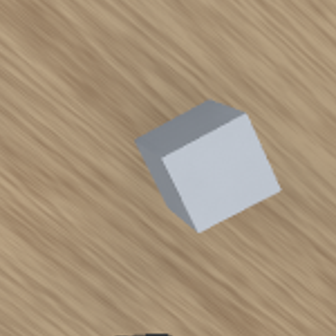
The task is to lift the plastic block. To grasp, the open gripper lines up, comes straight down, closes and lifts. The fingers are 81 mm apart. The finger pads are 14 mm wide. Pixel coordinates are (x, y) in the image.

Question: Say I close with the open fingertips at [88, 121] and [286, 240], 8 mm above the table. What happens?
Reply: It's held firmly, and lifts cleanly.
